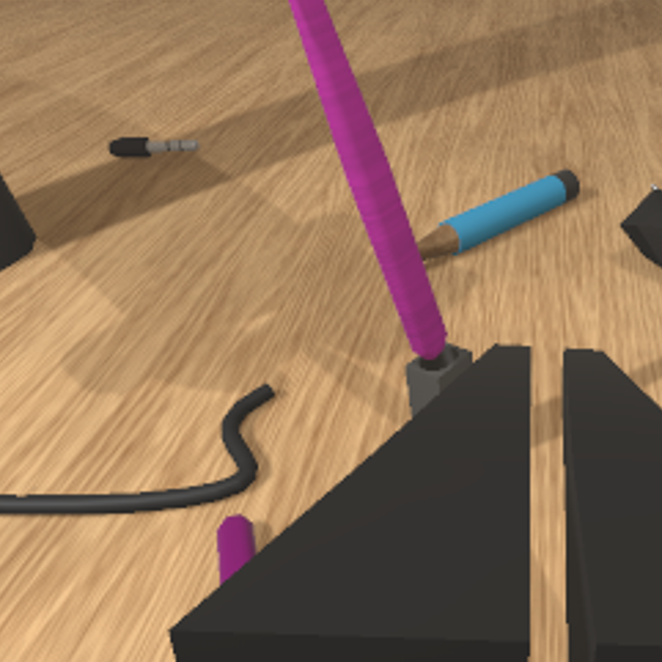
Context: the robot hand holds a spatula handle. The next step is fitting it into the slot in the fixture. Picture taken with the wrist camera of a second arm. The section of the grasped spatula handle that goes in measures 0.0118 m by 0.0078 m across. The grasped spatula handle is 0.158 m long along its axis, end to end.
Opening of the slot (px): (438, 358)
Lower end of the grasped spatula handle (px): (433, 352)
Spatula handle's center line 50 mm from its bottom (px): (377, 197)
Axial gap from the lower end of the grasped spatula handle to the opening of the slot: 3.0 mm
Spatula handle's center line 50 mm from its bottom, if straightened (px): (415, 189)
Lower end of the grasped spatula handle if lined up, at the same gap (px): (437, 349)
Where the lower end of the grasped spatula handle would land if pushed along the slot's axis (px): (434, 360)
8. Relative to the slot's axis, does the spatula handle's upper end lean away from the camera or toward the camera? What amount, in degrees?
Toward, 2°
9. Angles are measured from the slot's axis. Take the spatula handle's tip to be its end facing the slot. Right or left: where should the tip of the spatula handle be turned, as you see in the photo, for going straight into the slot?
left
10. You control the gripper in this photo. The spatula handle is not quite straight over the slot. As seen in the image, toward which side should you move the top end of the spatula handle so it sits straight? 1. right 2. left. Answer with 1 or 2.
1
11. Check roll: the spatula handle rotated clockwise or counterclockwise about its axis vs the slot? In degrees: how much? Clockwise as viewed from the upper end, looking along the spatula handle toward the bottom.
Can't tell exactly from this view: somewhere between 27° clockwise and 2° counterclockwise. I'd look again from closer, or from another side.
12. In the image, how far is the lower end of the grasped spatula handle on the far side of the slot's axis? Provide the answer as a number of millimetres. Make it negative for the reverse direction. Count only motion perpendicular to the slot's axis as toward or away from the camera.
-1.0
